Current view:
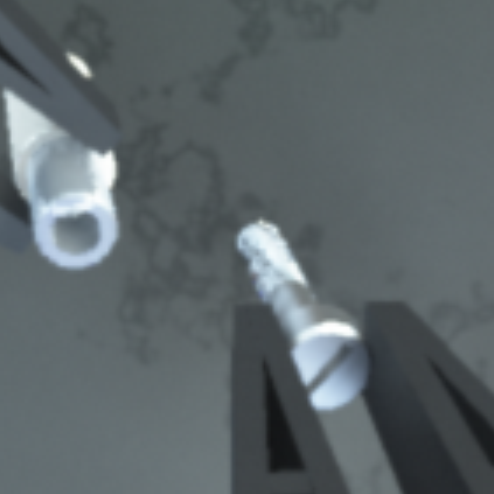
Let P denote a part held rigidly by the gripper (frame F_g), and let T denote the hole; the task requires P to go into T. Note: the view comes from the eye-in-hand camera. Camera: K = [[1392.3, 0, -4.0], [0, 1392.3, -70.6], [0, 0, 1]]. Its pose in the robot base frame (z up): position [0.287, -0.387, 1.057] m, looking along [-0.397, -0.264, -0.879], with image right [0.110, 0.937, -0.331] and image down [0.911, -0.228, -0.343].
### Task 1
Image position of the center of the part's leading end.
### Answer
(258,241)

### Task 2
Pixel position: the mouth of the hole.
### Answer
(76,232)

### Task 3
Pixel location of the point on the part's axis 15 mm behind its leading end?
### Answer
(295,309)

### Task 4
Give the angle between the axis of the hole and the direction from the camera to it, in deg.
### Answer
28.1

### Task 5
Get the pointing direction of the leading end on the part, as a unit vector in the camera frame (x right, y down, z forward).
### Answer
[-0.08, -0.27, 0.96]

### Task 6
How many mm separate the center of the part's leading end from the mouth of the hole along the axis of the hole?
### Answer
4 mm

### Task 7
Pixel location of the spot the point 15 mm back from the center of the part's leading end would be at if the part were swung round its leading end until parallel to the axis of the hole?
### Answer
(289,309)

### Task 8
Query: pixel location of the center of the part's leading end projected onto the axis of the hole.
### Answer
(79,250)

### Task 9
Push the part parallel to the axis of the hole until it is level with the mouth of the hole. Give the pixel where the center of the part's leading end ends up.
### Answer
(250,222)

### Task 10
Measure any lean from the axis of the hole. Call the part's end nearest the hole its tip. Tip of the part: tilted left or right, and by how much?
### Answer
Left by 2.1°

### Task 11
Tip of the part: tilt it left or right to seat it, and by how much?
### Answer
Right by 2.1°

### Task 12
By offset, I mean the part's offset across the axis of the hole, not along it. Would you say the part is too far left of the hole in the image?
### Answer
No

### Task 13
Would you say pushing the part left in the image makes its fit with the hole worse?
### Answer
No

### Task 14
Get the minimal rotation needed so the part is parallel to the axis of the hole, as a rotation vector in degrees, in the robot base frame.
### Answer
[2, -1, -1]

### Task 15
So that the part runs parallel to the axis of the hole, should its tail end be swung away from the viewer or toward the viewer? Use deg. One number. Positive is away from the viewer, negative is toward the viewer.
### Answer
-0.8

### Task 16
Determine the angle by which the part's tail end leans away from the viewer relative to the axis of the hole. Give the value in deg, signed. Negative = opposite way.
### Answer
0.8

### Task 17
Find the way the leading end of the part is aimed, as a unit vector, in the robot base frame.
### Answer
[-0.63, -0.26, -0.73]

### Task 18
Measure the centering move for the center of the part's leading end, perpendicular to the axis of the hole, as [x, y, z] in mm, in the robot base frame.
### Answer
[-1.2, -19.4, 7.0]
